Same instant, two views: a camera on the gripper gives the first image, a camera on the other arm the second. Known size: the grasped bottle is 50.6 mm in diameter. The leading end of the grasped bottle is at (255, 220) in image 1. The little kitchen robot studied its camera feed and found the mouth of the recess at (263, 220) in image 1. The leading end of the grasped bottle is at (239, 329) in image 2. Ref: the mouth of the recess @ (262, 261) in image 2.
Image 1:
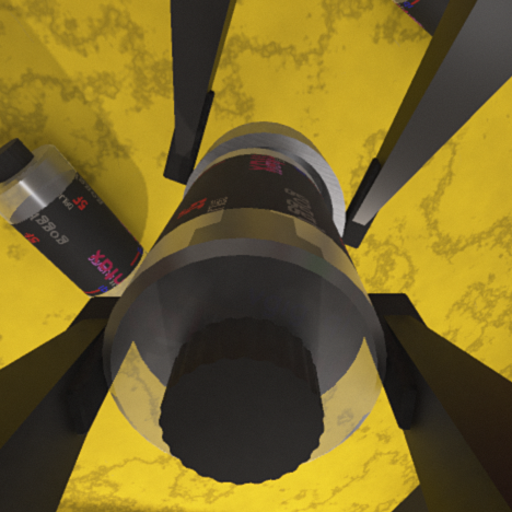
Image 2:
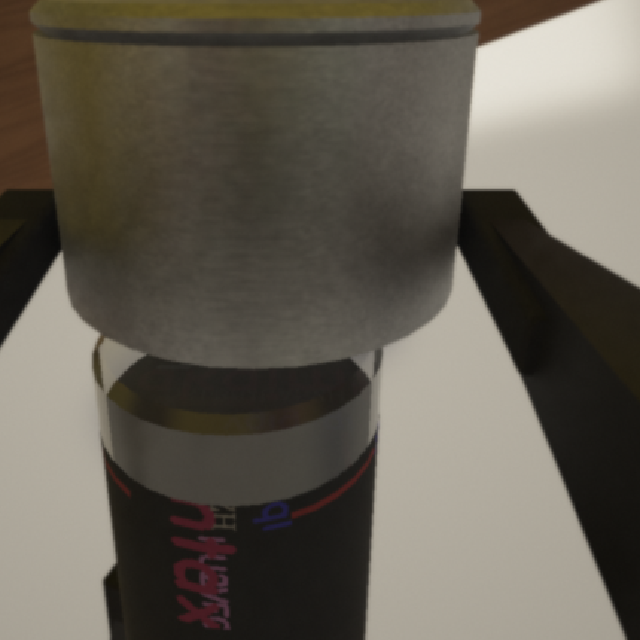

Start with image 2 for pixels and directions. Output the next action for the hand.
Shift the grasped bottle 4 mm to the right and 2 mm away from the viewer. Then push it straight in.
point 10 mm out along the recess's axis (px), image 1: (263, 227)
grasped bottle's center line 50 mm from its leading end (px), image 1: (251, 273)
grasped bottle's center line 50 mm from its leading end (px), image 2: (245, 542)
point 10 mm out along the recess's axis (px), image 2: (262, 312)
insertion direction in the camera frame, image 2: [0.00, -0.94, -0.34]
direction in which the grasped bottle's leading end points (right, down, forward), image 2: [0.00, -0.94, -0.34]
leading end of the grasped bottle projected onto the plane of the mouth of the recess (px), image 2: (237, 266)
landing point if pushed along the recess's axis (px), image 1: (255, 211)
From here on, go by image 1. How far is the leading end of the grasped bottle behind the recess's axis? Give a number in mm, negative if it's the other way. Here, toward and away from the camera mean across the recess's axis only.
-3
